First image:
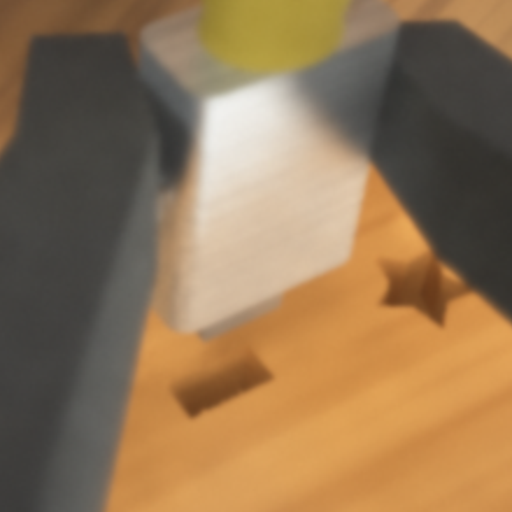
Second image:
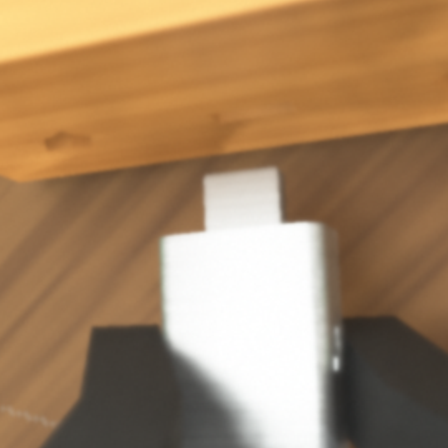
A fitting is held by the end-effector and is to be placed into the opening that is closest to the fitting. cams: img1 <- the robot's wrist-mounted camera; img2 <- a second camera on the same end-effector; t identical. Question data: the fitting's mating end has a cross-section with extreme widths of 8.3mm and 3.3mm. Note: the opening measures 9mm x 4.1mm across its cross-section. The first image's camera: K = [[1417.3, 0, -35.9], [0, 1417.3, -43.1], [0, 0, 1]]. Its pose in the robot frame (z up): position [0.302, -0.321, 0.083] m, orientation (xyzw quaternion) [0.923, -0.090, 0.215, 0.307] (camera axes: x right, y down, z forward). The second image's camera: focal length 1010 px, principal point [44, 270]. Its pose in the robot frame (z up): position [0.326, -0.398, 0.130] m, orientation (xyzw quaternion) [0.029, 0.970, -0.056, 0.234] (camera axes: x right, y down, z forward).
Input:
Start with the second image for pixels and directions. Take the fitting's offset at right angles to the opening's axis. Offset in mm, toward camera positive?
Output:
-2.4 mm

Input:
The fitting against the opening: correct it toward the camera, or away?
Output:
toward the camera

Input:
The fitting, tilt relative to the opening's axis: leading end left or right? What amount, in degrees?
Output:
right, 1°

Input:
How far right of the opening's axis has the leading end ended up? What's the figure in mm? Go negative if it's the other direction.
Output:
-1.3

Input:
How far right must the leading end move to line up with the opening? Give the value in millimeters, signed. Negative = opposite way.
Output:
1.3

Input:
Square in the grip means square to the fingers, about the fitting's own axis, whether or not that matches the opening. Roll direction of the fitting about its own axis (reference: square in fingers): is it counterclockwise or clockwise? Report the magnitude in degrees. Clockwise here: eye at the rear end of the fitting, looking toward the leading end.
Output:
counterclockwise, 26°

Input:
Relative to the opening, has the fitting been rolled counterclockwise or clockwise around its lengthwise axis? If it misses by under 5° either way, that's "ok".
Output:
ok
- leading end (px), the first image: [230, 312]
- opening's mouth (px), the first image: [220, 381]
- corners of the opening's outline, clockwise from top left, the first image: [164, 384], [248, 345], [275, 378], [190, 419]
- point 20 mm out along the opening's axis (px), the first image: [238, 229]
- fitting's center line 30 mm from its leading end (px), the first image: [266, 55]
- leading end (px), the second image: [244, 173]
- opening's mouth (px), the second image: [253, 112]
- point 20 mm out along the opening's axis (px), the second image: [263, 293]
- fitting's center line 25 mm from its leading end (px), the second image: [254, 399]
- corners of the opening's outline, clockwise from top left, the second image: [207, 114], [289, 101], [298, 110], [219, 122]
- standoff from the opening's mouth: 6.2 mm
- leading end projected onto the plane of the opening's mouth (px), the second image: [241, 119]
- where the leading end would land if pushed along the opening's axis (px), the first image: [225, 356]
